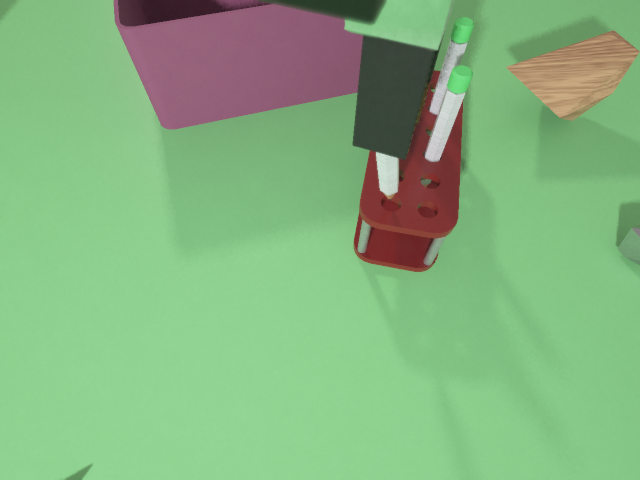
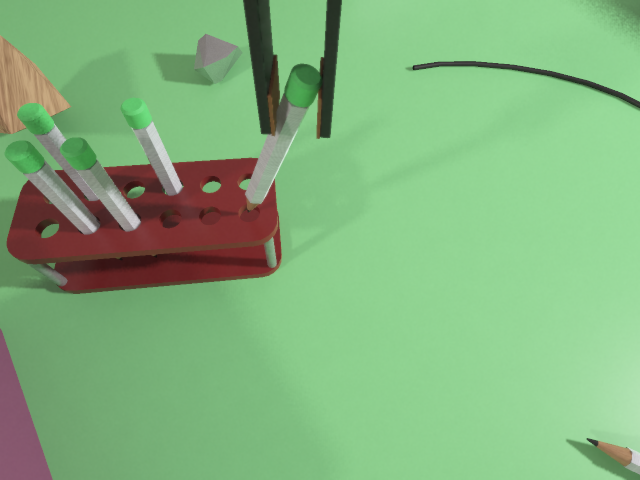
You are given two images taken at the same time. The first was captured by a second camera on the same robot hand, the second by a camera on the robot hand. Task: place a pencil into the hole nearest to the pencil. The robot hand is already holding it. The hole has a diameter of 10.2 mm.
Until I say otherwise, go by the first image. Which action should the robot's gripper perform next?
Tilt the pencil's upper end 6 deg to the right and 18 deg away from the viewer, pivoting on its bottom. Move the pencil 0.9 mm to the right. Then guide it straight in.
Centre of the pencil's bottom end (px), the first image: [390, 199]
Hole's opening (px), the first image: [391, 203]
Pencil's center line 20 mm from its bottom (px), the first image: [389, 183]
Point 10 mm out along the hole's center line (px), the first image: [394, 190]
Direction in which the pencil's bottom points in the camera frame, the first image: [0.18, 0.26, 0.95]
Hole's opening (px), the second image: [249, 212]
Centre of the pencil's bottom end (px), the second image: [248, 211]
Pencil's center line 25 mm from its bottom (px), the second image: [259, 186]
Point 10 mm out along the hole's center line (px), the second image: [246, 201]
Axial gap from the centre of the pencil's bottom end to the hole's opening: 2.4 mm
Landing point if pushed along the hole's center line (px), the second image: [248, 214]
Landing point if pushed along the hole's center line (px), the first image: [389, 202]
